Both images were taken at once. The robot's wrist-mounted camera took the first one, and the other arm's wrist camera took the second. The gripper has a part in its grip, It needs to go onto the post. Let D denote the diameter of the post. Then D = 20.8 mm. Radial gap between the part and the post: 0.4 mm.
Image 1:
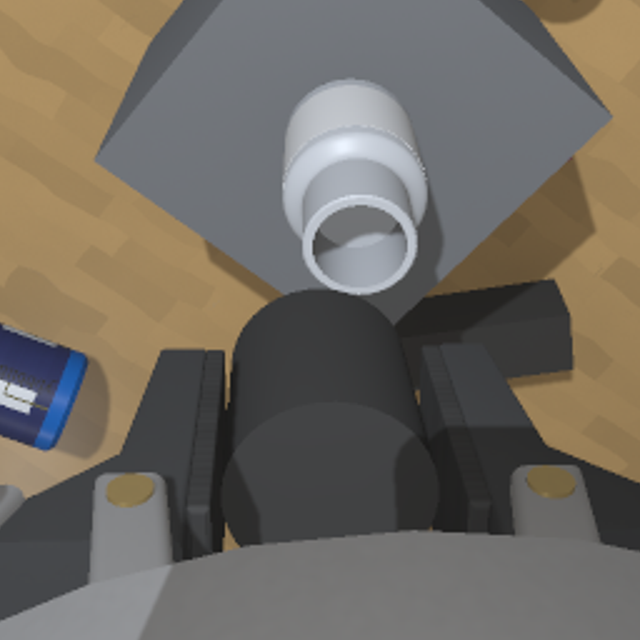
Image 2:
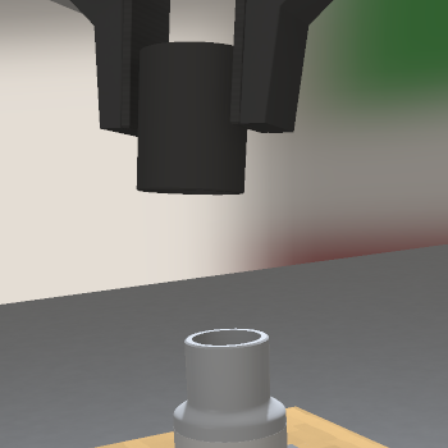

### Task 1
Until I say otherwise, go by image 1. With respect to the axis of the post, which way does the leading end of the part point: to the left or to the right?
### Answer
Left
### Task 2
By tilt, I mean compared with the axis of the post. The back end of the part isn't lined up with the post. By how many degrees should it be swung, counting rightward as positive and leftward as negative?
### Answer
-2°
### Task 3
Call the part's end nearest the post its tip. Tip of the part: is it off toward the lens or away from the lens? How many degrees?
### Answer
Away from the lens, 7°
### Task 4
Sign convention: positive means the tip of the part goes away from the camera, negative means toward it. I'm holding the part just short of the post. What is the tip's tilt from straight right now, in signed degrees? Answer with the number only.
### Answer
7
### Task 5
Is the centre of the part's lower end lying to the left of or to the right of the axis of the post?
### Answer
Left
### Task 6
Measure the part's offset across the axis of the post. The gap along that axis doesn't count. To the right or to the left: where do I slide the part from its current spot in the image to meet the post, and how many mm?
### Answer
To the right, 7.9 mm
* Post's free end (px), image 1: [359, 247]
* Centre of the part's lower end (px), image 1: [318, 366]
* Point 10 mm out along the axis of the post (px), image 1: [362, 276]
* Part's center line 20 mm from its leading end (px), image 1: [325, 445]
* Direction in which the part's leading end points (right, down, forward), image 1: [-0.02, -0.32, 0.95]
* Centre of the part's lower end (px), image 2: [190, 192]
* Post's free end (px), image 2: [226, 337]
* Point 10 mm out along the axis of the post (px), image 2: [224, 296]
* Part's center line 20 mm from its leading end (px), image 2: [193, 102]
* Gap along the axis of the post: 34.7 mm
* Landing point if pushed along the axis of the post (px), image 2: [197, 336]
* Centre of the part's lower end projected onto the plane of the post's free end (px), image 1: [316, 248]
